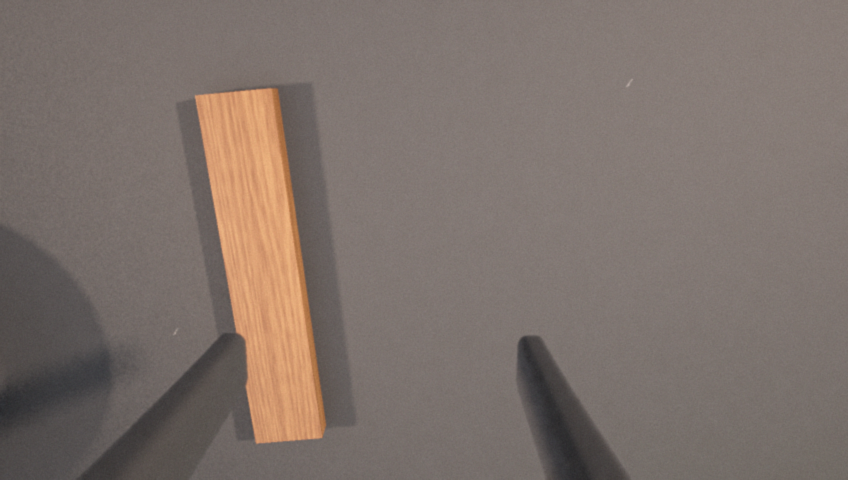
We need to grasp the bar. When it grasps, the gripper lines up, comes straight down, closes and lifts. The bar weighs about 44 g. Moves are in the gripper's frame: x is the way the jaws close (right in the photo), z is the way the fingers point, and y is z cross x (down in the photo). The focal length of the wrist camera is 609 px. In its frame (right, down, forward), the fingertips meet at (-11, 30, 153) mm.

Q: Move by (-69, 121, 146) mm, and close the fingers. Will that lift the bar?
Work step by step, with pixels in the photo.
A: Open fingertips: (208, 451) and (336, 452)
Their height above the table: 3 mm
Way in: clear.
Between the pads: nothing. They close 3 mm to the side of it.
Answer: No.

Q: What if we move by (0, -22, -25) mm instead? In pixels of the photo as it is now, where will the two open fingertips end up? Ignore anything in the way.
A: (206, 312) and (539, 315)

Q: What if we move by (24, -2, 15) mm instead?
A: (349, 328) and (596, 330)

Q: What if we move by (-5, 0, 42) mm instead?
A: (269, 303) and (483, 305)
